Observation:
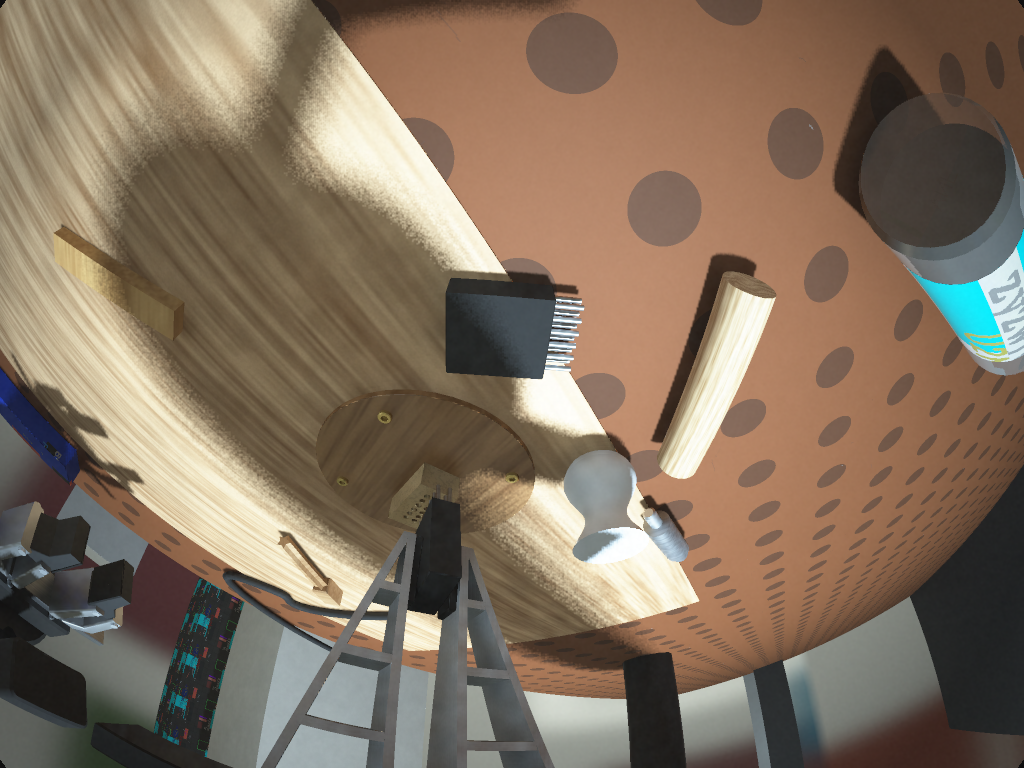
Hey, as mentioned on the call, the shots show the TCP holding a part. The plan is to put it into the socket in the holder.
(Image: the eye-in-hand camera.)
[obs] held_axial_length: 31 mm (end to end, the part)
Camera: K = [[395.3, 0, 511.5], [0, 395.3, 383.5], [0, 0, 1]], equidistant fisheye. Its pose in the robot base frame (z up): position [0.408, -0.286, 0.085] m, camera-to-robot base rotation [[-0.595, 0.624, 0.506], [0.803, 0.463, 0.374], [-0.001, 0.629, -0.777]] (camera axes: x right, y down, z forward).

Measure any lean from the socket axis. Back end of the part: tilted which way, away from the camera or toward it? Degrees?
Toward the camera, 10°
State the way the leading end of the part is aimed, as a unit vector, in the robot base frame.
[0.18, 0.00, -0.98]
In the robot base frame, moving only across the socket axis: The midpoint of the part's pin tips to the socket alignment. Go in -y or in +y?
+y
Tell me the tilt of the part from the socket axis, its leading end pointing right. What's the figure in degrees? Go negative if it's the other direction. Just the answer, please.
-4
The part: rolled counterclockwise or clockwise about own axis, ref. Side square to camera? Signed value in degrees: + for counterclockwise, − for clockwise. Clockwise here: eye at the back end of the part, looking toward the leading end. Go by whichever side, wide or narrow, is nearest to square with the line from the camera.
-16
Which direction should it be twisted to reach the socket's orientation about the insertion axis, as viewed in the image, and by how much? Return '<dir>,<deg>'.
clockwise,11
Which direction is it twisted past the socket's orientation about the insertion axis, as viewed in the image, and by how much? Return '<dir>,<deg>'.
counterclockwise,11
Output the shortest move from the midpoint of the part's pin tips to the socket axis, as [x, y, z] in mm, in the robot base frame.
[17.4, 2.3, 0.0]
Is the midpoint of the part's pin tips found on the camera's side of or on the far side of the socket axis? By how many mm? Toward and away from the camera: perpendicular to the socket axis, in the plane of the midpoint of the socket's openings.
camera's side, 17.0 mm
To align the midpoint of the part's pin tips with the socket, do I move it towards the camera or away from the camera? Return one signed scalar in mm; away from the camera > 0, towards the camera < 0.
+17.0
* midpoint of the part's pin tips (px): (434, 506)
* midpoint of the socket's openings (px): (420, 509)
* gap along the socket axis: 8.4 mm
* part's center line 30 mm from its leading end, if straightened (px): (422, 598)
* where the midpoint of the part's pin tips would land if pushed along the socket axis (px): (438, 484)
